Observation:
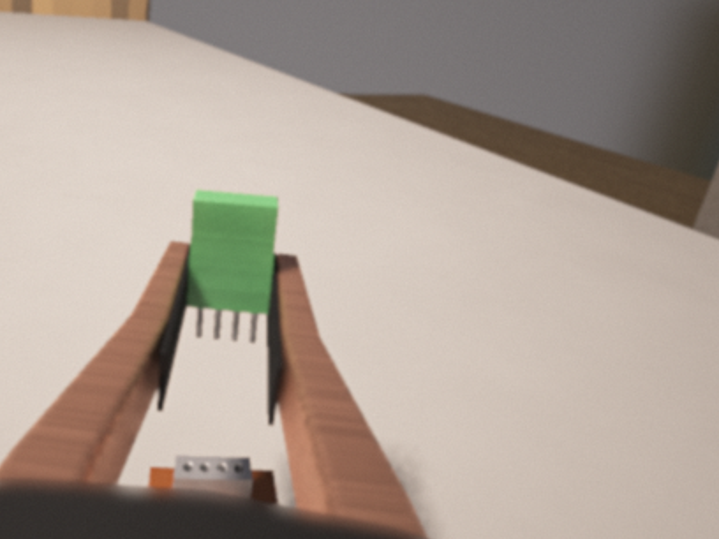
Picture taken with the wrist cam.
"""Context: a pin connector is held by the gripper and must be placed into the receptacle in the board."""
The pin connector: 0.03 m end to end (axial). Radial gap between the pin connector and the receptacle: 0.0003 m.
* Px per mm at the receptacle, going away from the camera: 4.2
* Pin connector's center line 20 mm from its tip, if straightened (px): (235,247)
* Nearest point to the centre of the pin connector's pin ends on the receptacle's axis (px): (226,349)
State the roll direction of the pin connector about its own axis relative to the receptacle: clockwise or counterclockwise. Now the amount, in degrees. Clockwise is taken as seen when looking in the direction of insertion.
7 degrees clockwise
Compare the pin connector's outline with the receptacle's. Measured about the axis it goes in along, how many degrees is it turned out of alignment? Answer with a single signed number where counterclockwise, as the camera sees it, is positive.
-7 degrees
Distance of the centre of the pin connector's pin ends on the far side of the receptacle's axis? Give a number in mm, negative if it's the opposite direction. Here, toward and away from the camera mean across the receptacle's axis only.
3.1
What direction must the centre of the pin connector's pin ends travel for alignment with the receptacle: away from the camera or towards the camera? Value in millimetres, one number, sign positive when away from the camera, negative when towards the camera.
-3.1
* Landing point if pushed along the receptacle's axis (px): (212,454)
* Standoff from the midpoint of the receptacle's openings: 29.3 mm
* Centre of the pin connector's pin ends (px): (225,338)
